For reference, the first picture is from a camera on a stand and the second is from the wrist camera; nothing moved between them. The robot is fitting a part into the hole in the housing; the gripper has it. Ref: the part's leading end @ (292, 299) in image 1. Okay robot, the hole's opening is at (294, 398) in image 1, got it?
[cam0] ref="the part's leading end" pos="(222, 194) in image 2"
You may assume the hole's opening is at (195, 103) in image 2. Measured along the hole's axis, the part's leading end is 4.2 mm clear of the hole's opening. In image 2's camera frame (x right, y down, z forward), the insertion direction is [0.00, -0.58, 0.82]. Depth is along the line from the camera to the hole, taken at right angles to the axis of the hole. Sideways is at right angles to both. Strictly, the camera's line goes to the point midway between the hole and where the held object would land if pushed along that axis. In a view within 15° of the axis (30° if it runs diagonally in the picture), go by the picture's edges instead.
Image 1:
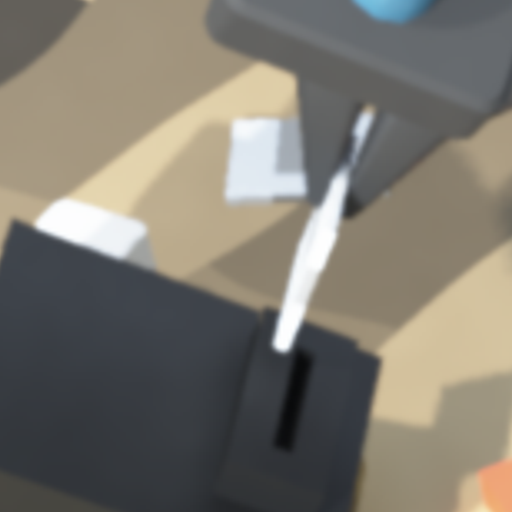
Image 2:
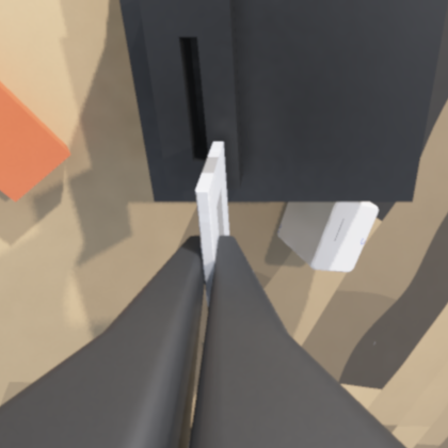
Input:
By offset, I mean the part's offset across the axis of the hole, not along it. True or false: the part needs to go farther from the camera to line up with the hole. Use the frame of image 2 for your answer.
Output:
False

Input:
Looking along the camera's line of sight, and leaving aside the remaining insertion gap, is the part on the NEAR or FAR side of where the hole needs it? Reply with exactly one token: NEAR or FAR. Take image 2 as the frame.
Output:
FAR

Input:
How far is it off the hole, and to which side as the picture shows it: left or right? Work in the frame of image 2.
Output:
12.4 mm to the right

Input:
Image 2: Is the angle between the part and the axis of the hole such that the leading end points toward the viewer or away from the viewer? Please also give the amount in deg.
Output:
5° away

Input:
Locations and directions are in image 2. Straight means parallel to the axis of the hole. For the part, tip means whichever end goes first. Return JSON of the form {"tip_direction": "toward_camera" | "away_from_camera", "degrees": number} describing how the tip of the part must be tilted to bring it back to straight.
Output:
{"tip_direction": "toward_camera", "degrees": 5}
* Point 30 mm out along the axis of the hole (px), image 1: (348, 284)
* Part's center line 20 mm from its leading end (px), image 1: (322, 227)
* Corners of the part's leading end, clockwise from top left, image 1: (299, 248), (311, 252), (285, 351), (274, 347)
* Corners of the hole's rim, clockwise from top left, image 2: (178, 36), (197, 36), (209, 161), (193, 161)
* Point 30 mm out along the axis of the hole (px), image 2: (166, 151)
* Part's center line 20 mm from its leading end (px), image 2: (214, 229)
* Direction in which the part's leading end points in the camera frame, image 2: [-0.04, -0.51, 0.86]
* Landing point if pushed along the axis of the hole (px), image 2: (224, 187)
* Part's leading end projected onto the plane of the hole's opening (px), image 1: (285, 314)

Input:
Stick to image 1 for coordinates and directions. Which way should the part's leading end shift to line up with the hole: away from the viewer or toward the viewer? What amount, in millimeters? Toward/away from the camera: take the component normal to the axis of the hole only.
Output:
18.3 mm toward

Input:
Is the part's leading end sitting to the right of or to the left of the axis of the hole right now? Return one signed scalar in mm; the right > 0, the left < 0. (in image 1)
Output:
-7.4
